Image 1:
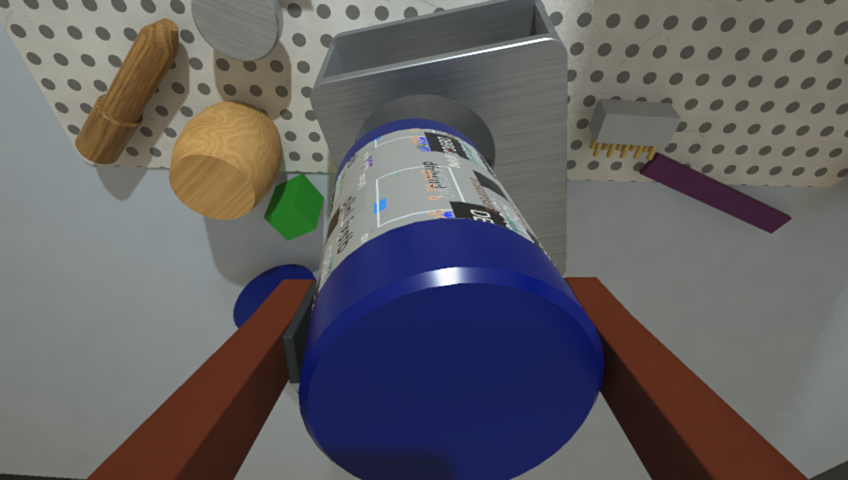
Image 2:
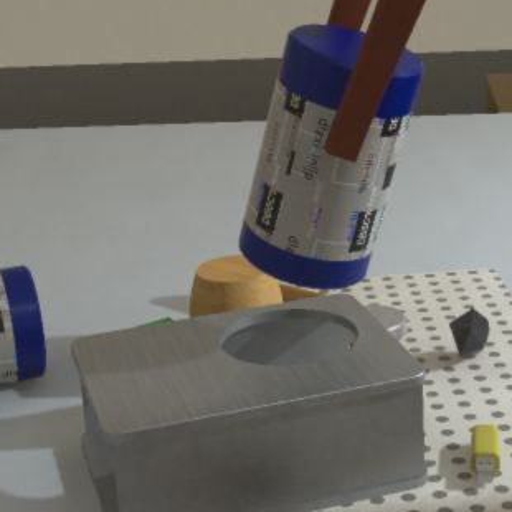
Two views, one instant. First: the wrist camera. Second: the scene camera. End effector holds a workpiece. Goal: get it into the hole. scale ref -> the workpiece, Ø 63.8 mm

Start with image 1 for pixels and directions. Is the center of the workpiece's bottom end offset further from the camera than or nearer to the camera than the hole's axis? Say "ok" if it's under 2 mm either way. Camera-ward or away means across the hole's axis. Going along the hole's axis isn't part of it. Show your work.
Image 1: leading end at (413, 195), hole at (424, 160)
Image 2: leading end at (301, 259), hole at (288, 335)
Let g be the gap along the axis, d the offset away from image 1's camera, and s the offset to the right in image 1
s ≈ -4.4 mm
In image 1 it looks 14.2 mm out along the axis: 0.57 g + 0.82 d + 0.01 s = 14.2
In image 2 it looks 36.3 mm out along the axis: 0.92 g - 0.01 d - 0.4 s = 36.3
Solving: g = 37.4 mm, d = -8.7 mm
So: nearer

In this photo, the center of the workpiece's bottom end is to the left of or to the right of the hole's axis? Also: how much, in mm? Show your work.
Leading end at (413, 195), hole at (424, 160)
Gap along the axis ≈ 37.5 mm
Pushed straight in, it lands at (415, 144)
Its miss has a component of 9.4 px to the left
Scale that way ≈ 2.11 px/mm
Offset = 9.4 / 2.11 = 4.5 mm
So: 4.5 mm left

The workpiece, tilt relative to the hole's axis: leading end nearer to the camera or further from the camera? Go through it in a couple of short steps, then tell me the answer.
If it were straight, the workpiece would be seen about 39° from end-on
It's seen about 24° from end-on
Its rear end leans 39 - 24 = 15° nearer to the camera, so its leading end points further from the camera
So: further

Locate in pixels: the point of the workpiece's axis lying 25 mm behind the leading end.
(418, 222)

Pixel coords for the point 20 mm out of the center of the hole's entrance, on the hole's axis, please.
(423, 185)

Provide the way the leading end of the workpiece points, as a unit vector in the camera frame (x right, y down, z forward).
[-0.10, -0.48, 0.87]

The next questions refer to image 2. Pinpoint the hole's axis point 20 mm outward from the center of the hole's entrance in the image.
(286, 297)

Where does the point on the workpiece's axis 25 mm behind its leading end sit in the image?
(314, 213)

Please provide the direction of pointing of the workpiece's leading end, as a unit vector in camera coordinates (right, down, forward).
[-0.24, 0.90, 0.35]

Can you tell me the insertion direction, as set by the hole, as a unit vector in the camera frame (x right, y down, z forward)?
[0.04, 0.96, 0.29]

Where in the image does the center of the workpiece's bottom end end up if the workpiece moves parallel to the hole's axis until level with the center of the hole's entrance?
(305, 331)

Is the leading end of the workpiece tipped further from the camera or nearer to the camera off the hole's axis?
further
